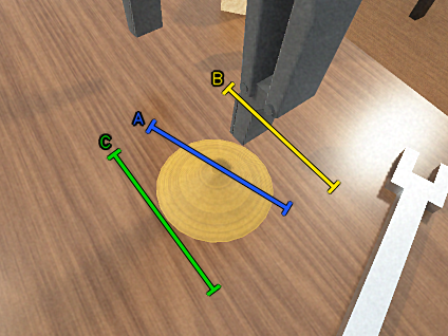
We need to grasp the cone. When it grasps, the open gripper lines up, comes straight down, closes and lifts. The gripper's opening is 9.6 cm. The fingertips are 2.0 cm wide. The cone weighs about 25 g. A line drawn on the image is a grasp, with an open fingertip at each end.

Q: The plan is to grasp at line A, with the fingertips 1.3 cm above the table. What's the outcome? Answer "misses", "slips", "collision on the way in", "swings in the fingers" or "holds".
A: slips
